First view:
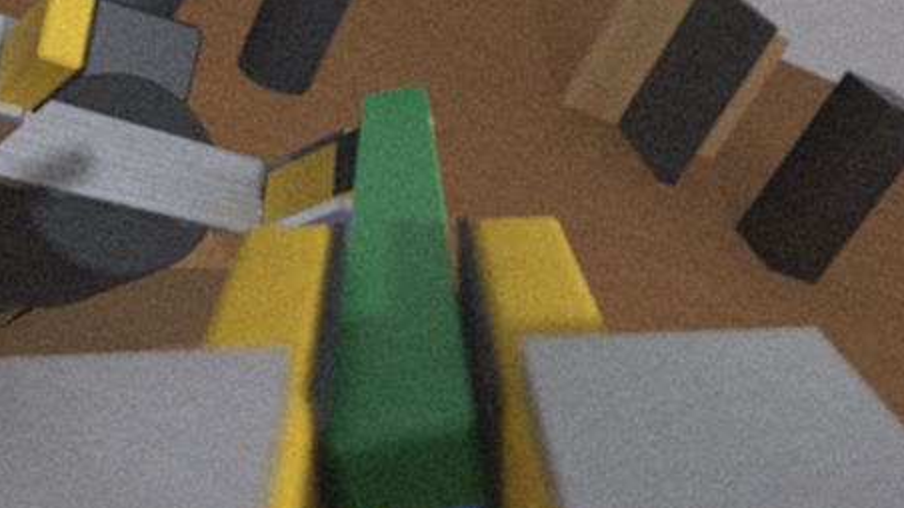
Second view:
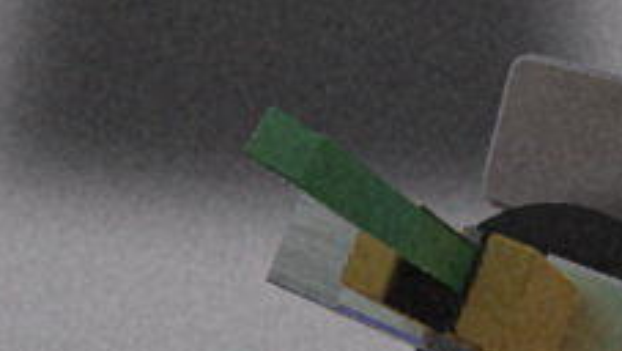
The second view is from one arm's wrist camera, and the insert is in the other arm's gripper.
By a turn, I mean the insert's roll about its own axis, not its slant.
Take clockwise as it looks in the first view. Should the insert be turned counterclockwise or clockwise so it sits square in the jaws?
Clockwise
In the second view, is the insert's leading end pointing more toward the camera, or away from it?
Toward
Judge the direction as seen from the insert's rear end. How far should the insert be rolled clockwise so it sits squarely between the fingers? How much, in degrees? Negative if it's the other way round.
9
